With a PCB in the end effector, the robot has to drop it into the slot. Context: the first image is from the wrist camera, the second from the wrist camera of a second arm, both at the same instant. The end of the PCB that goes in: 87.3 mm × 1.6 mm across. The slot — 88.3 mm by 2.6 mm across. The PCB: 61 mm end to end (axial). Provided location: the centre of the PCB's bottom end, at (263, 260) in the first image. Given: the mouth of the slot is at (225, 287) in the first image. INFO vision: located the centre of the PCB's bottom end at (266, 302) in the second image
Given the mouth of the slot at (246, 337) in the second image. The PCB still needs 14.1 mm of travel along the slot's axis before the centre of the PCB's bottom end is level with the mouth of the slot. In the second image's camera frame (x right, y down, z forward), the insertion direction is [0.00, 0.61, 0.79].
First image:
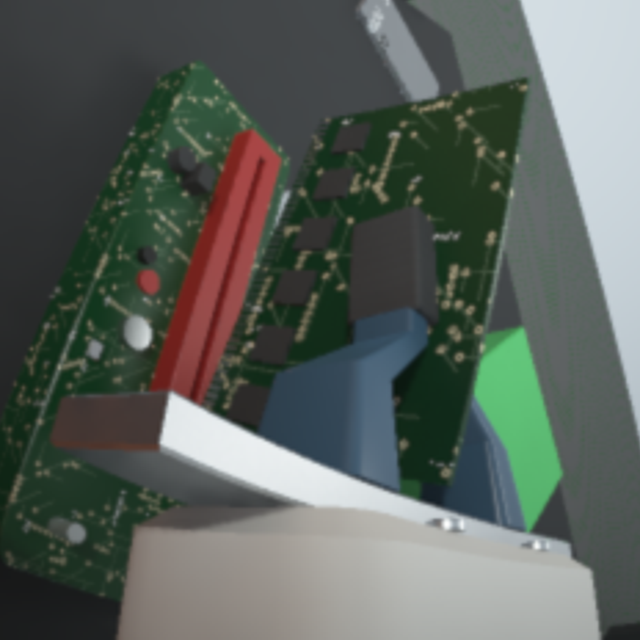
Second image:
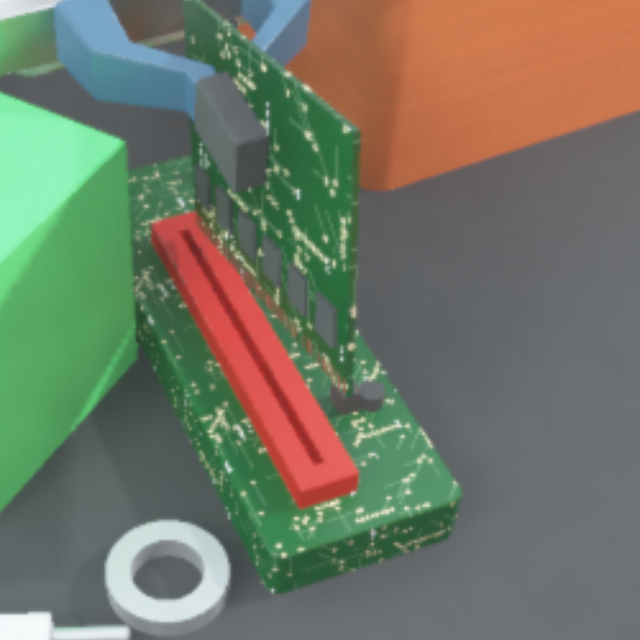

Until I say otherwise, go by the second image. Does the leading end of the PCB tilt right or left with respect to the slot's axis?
right
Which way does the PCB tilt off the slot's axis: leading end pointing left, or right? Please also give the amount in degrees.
right, 4 degrees
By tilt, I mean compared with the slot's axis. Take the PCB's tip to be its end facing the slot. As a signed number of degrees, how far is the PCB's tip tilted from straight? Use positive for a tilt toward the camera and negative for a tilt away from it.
+12°
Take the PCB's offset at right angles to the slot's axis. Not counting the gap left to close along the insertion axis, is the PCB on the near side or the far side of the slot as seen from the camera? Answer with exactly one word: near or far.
near
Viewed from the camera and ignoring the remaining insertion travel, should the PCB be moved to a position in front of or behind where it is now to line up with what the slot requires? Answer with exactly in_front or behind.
behind
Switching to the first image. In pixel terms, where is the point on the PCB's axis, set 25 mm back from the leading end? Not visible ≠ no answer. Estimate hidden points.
(345, 260)
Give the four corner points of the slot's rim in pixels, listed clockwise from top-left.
(259, 159), (265, 164), (186, 448), (178, 444)
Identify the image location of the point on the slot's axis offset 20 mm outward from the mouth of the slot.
(288, 277)
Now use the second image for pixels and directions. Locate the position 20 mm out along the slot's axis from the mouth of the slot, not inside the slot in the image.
(248, 277)
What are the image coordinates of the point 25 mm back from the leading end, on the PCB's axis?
(264, 208)
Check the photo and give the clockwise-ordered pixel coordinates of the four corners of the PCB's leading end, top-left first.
(199, 228), (204, 227), (348, 391), (342, 392)
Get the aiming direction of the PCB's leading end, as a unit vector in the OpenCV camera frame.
[0.06, 0.76, 0.65]
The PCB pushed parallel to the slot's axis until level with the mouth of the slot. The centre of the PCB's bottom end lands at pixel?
(264, 343)
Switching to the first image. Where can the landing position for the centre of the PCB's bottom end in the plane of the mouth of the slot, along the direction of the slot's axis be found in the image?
(220, 268)
